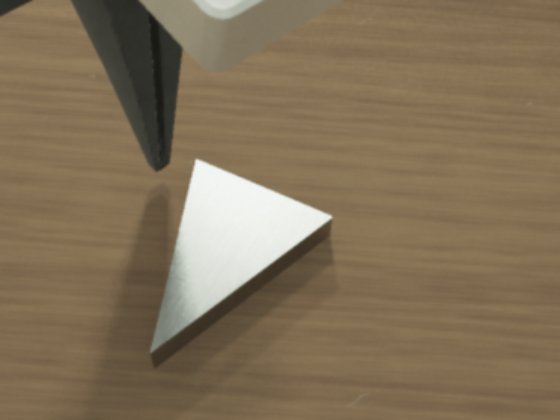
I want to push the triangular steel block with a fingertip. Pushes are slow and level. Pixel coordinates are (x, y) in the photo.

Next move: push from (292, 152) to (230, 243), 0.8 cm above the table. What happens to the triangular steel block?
It slides along with almost no turn.
